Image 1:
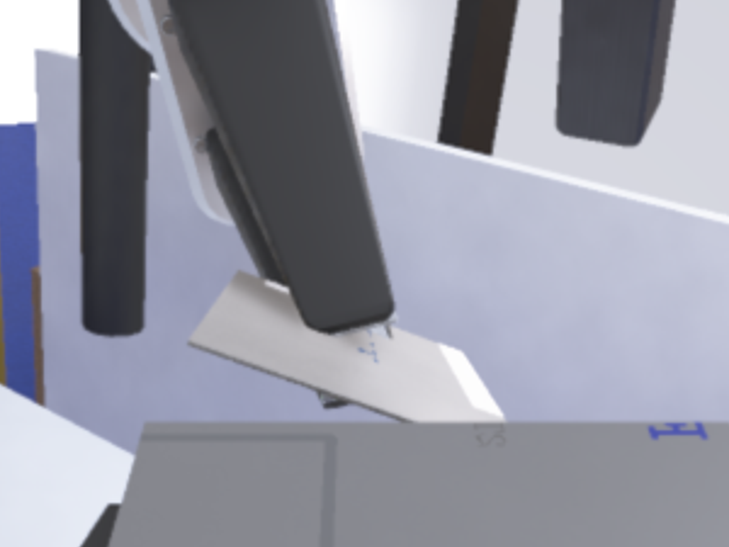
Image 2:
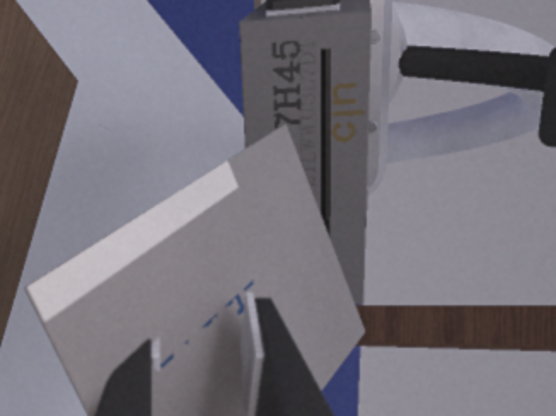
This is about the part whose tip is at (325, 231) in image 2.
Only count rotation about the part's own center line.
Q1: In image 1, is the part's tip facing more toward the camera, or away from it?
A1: Toward
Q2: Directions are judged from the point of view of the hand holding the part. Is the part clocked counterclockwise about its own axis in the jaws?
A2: Yes
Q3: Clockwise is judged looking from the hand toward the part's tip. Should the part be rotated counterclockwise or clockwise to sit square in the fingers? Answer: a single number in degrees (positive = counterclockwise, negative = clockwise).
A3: -29.1
